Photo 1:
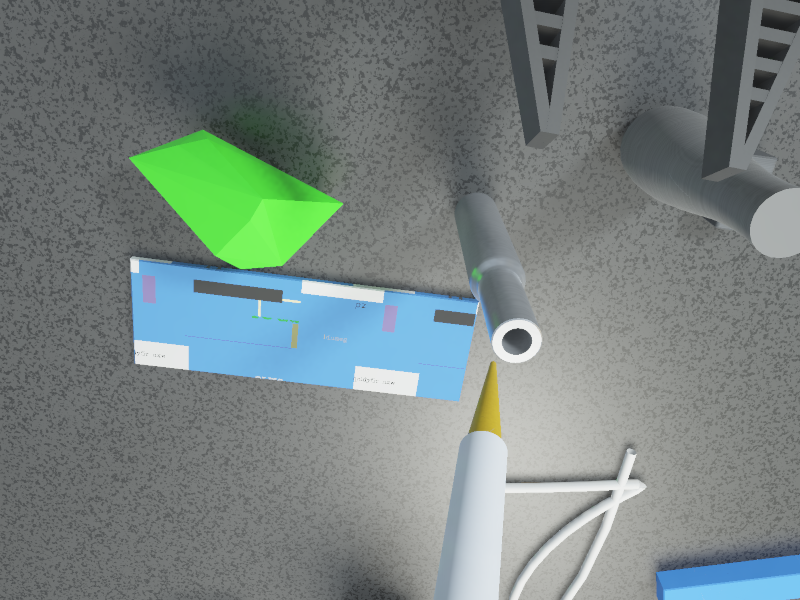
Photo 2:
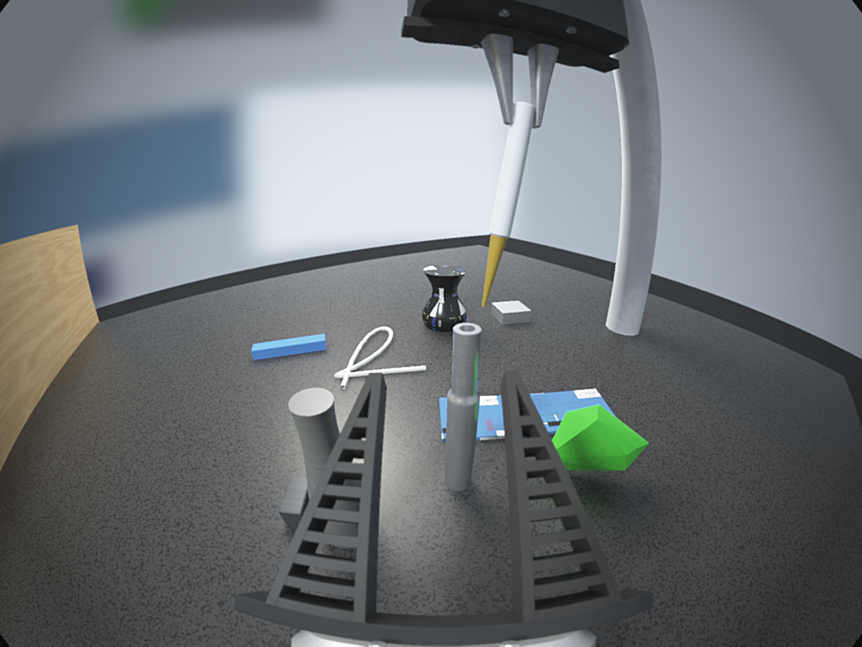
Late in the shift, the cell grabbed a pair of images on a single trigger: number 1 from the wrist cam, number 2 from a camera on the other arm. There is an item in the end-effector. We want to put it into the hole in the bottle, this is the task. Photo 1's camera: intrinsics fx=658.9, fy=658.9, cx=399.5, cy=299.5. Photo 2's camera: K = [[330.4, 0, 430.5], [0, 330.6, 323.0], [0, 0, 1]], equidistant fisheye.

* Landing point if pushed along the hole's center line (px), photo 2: (482, 326)
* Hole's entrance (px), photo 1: (516, 341)
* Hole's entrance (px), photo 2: (467, 328)

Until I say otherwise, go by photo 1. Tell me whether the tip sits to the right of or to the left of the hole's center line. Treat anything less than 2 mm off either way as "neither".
Left

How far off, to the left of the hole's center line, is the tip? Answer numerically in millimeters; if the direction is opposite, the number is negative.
8.2
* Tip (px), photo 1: (493, 363)
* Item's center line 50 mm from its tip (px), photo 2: (504, 213)

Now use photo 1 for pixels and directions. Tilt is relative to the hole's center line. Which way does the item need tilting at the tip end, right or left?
Left
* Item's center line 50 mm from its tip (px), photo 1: (479, 482)
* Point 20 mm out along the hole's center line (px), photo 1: (528, 377)
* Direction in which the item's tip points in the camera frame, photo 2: [-0.17, 0.91, 0.37]
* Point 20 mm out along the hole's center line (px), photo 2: (468, 292)
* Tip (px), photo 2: (483, 306)
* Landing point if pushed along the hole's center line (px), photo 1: (488, 343)
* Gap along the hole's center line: 11.8 mm
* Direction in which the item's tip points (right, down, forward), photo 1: [0.18, -0.42, 0.89]
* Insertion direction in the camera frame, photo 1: [0.01, -0.42, 0.91]

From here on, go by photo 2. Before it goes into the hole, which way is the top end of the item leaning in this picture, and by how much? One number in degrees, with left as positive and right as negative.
-10°
